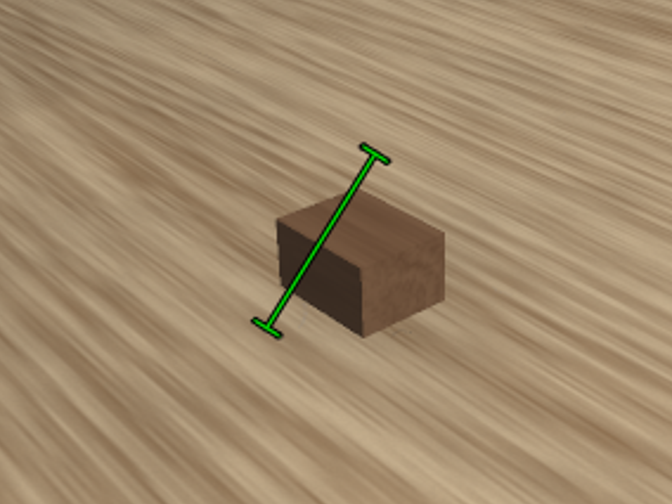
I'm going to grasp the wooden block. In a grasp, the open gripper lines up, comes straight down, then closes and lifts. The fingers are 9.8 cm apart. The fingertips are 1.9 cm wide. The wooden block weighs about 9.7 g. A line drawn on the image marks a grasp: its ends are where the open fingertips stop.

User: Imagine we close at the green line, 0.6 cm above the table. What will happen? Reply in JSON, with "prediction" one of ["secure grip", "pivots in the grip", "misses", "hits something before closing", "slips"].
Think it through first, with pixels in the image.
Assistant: Open fingertips: (266, 328) and (375, 154)
Way in: clear.
The fingers overlap it by 1.3 cm from their tips.
They meet a corner or a slope.
That's too steep for friction to hold.
Answer: {"prediction": "slips"}
